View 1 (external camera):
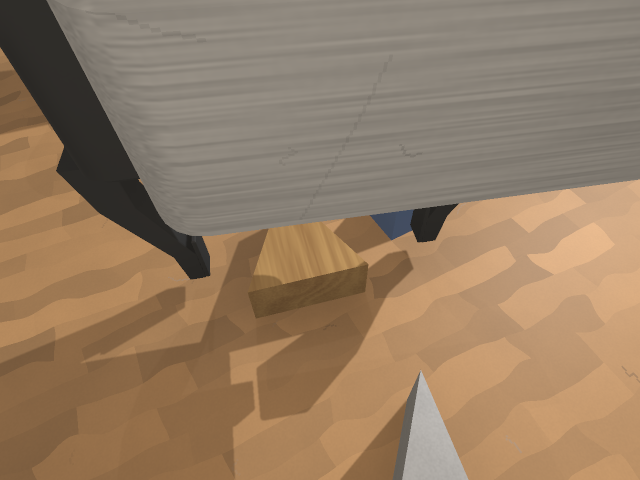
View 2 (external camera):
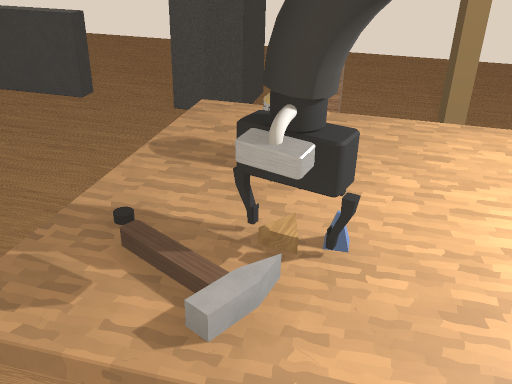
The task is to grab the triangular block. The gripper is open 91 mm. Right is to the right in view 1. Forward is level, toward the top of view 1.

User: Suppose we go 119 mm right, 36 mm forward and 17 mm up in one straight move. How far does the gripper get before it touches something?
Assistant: About 25 mm
